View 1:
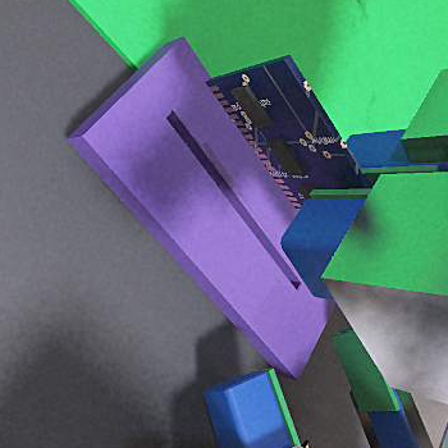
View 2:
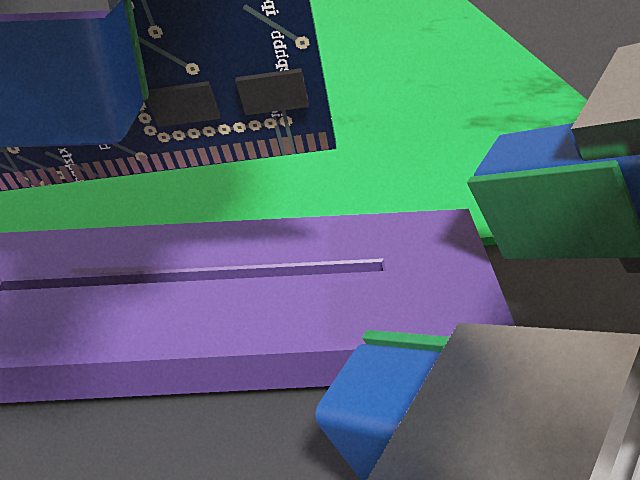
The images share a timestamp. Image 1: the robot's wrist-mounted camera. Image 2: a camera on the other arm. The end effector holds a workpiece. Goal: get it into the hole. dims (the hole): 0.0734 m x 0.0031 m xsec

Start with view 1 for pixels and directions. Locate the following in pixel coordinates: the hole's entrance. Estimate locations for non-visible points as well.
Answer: [242, 210]
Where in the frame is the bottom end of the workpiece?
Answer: [289, 195]
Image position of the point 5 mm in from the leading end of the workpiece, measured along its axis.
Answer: [300, 197]
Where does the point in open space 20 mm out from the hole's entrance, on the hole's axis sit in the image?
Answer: [294, 211]
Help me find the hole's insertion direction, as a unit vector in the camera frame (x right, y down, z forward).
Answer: [-0.70, 0.03, 0.72]
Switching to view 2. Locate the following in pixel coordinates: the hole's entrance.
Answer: [190, 274]
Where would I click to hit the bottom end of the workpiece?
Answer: [127, 173]
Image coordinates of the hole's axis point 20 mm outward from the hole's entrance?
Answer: [173, 183]
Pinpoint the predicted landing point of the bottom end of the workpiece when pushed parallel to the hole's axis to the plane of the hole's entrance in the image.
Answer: [152, 279]
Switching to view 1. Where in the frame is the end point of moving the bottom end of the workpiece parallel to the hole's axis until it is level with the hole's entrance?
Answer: [228, 196]
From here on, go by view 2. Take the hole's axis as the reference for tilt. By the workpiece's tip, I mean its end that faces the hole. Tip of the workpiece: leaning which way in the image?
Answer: Right
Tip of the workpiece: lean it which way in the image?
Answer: Left
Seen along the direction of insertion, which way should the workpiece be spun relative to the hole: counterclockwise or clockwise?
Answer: It should be spun counterclockwise.
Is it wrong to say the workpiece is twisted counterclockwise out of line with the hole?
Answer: Yes
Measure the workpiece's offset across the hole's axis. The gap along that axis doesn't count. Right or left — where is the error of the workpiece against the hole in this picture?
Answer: Left
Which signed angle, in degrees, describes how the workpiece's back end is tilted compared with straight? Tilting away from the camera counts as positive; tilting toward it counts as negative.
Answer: -11°
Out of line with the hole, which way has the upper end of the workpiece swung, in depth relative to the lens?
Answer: Toward the lens
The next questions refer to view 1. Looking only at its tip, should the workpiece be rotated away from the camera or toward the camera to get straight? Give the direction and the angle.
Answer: Toward the camera, 14°
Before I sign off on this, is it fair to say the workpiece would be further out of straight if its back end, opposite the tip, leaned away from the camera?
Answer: No
